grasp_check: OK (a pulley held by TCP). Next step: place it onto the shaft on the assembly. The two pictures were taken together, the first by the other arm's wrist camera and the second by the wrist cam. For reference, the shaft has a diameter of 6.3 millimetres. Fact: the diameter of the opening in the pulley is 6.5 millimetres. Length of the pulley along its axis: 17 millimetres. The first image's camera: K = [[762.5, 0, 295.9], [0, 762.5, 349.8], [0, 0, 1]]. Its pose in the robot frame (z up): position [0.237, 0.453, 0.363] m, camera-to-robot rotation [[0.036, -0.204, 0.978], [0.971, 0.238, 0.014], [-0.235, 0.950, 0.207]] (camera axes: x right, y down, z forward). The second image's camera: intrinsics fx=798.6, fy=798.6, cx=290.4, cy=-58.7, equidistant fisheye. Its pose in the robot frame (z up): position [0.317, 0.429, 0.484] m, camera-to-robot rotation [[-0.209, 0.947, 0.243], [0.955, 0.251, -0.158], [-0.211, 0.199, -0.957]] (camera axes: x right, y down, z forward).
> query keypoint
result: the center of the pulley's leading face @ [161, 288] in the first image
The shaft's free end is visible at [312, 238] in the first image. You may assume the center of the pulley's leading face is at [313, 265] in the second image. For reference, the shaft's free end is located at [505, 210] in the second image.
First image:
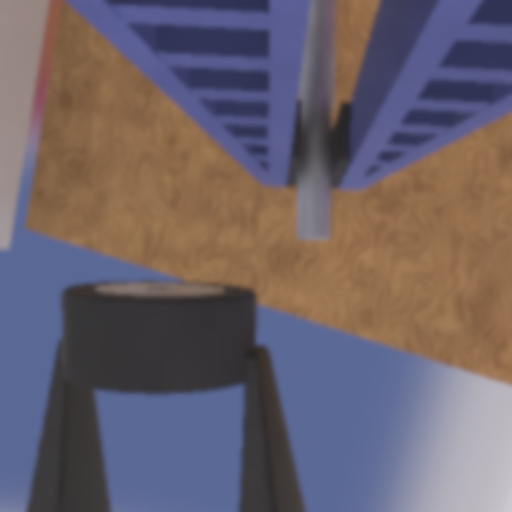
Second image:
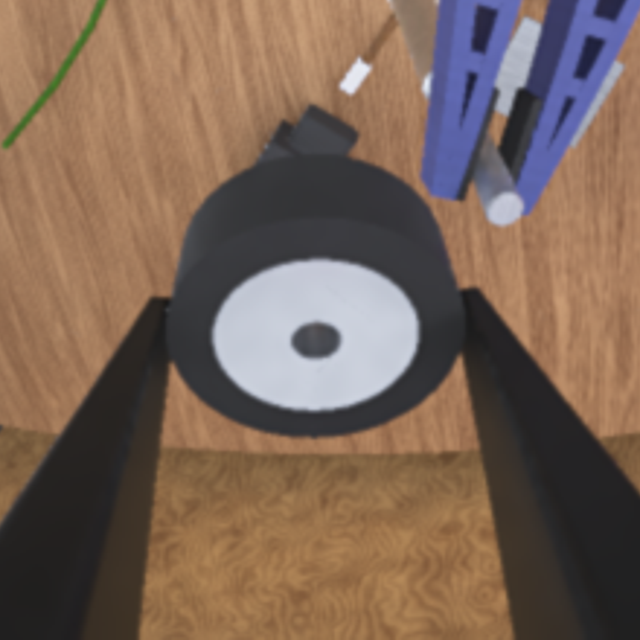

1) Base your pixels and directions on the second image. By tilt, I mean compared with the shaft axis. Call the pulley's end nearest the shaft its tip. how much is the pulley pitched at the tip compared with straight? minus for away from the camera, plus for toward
-2°
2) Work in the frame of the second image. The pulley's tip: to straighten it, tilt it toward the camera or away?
Toward, by 2°.
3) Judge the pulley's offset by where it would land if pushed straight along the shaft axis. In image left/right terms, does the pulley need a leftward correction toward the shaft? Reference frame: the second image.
No
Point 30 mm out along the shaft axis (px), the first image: [309, 396]
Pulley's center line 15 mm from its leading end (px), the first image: [161, 363]
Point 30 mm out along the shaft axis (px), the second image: [557, 334]
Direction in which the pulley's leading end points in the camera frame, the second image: [0.00, -0.21, 0.98]
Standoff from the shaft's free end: 10.9 mm
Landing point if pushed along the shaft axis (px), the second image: [311, 223]
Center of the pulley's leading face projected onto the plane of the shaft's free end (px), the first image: [160, 233]
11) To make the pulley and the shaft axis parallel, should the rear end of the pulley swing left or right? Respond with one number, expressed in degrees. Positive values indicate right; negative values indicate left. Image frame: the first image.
1
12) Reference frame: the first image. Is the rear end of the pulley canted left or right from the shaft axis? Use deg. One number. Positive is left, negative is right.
1
